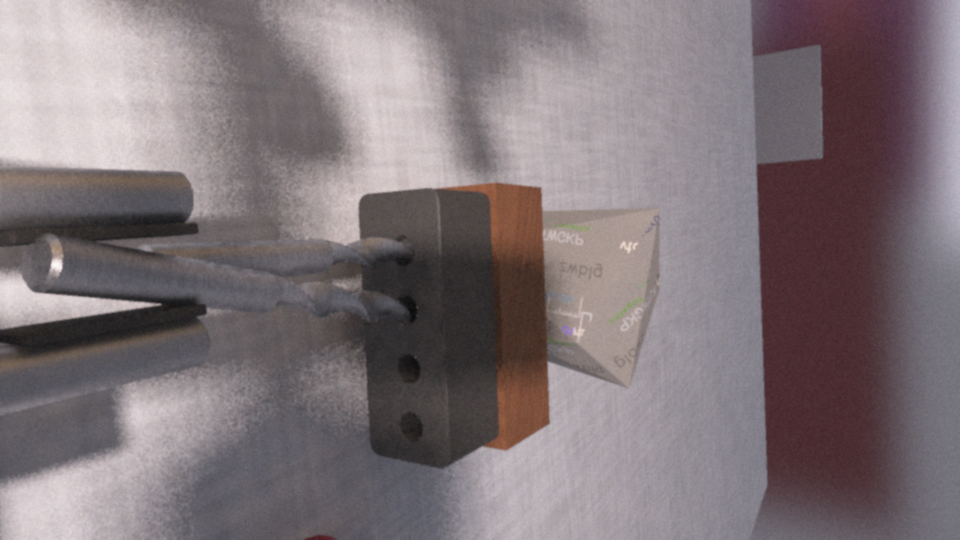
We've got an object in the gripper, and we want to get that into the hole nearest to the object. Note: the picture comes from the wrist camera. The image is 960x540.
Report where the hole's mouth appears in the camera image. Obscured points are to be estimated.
(405, 310)
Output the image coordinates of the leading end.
(401, 311)
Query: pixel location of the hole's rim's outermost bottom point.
(407, 324)
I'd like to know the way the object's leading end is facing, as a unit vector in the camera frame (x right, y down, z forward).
[0.39, 0.13, 0.91]
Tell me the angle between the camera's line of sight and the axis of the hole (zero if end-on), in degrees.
40
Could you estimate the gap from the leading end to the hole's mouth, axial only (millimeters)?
2
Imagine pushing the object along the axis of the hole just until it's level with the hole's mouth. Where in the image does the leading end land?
(405, 310)
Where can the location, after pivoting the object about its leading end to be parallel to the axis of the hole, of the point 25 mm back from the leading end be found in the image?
(340, 322)
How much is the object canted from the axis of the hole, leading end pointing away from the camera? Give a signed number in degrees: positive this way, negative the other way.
12
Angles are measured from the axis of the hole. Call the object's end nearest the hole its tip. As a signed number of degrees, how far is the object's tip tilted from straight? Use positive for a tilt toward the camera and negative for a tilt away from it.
-12°
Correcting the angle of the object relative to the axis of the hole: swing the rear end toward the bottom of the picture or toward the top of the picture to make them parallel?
down
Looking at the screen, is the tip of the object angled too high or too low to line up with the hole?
Too low
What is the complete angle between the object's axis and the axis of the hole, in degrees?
15
